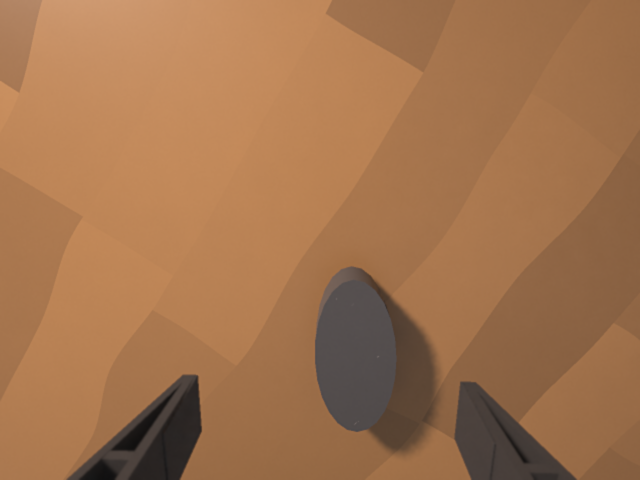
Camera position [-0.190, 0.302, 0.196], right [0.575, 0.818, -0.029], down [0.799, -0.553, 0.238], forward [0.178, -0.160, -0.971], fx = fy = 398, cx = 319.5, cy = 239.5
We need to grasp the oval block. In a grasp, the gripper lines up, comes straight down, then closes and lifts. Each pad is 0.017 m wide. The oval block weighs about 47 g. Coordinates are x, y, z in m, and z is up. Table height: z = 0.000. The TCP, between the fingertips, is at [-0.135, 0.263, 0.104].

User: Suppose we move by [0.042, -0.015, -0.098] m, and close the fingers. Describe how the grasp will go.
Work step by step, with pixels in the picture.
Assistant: Open fingertips: [287, 357] and [415, 360]
Their height above the table: 0.006 m
Way in: clear.
The fingers overlap it by 0.015 m from their tips.
Width at the pads: 0.038 m
Once gripped, the pads press on it head-on.
Weight: about 47 g
Center of mass: [354, 348], 0.008 m horizontally from the middle of where it's gripped
The pads can hold that.
Answer: It's held firmly, and lifts cleanly.

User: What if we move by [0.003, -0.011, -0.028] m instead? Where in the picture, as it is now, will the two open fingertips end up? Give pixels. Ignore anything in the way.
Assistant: [208, 372] and [408, 377]

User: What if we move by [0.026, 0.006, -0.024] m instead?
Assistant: [285, 405] and [490, 410]

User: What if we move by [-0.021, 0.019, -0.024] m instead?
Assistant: [230, 273] and [452, 277]

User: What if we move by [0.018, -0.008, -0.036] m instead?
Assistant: [245, 388] and [432, 393]
